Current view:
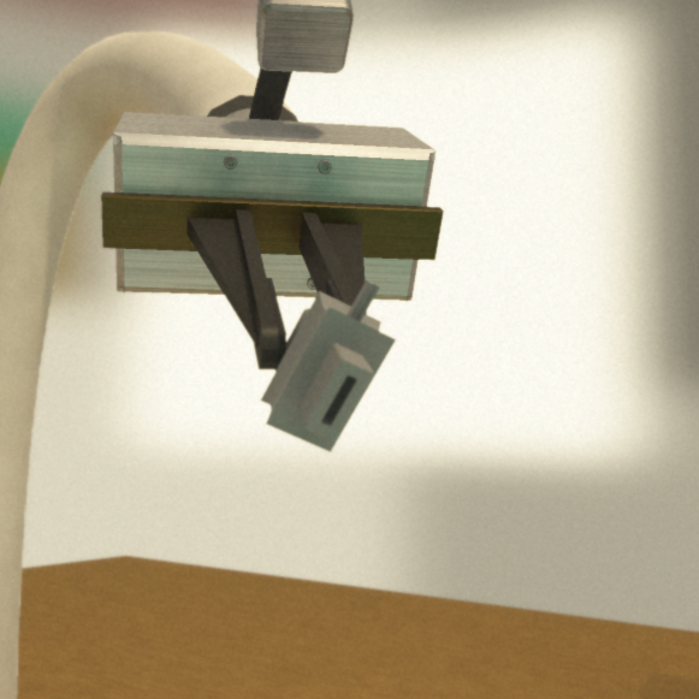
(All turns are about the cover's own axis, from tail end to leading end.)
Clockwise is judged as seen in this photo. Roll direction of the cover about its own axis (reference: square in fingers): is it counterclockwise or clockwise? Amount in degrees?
24.1° clockwise
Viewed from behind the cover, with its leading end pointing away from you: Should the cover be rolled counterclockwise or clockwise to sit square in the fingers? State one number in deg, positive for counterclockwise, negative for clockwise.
-24.1
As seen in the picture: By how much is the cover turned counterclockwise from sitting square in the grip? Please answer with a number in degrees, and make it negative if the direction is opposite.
-24.1
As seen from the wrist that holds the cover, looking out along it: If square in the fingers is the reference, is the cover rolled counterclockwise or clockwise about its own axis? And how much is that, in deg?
24.1° counterclockwise
